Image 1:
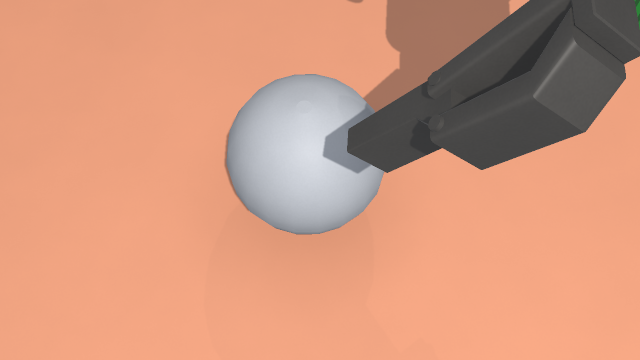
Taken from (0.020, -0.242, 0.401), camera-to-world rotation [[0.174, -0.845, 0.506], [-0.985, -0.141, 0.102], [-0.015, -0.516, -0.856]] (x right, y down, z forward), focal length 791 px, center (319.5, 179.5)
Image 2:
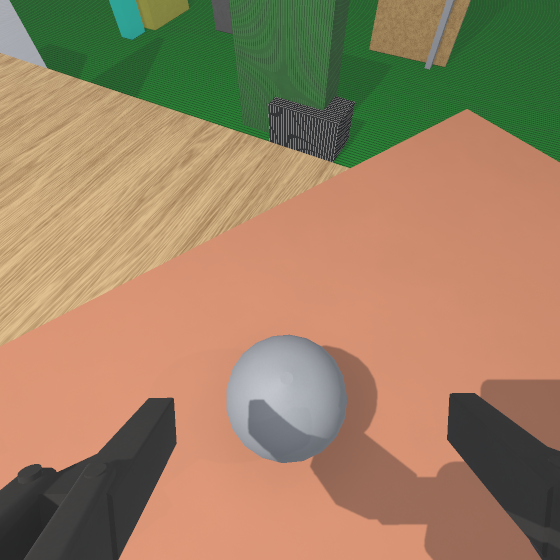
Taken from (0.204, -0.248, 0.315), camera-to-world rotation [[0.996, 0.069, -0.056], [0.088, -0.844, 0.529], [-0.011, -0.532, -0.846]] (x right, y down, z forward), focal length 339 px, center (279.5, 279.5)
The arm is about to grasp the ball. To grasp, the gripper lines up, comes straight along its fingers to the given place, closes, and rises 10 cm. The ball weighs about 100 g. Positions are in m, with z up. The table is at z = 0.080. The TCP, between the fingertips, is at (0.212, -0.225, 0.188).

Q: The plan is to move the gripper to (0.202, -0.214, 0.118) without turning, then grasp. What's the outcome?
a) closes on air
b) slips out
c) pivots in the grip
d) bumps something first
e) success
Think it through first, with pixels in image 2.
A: Open fingertips: (198, 421) and (374, 418)
Their height above the table: 0.038 m
Way in: clear.
The fingers overlap it by 0.022 m from their tips.
Width at the pads: 0.063 m
Once gripped, the pads press on it about 20° from head-on.
Weight: about 100 g
Center of mass: (286, 395)
The pads can hold that.
Answer: e

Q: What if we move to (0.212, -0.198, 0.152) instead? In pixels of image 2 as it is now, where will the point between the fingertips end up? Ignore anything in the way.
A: (308, 373)

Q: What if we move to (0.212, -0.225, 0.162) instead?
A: (307, 430)
